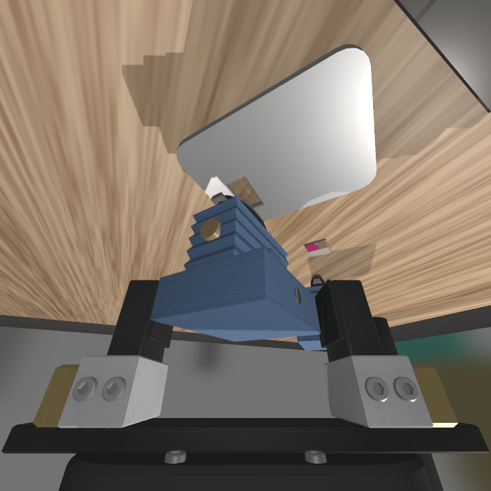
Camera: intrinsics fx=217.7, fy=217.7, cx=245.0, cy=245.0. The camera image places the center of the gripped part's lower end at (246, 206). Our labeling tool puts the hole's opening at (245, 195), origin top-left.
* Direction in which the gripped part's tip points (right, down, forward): [0.01, -0.85, 0.53]
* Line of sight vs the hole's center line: 44°
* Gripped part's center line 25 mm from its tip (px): (246, 245)
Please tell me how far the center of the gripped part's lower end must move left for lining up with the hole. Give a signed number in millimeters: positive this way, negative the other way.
1
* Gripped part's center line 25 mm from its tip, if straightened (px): (246, 245)
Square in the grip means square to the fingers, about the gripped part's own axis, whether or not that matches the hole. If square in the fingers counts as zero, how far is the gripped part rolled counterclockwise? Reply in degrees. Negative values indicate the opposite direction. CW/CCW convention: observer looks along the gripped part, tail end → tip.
32
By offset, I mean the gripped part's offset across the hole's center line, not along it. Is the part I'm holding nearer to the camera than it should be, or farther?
It's farther than it should be.
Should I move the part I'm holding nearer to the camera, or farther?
I should move it nearer.
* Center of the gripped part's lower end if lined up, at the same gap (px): (245, 197)
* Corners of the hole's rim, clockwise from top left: (225, 185), (244, 177), (263, 204), (246, 210)
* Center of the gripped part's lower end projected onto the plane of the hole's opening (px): (246, 204)
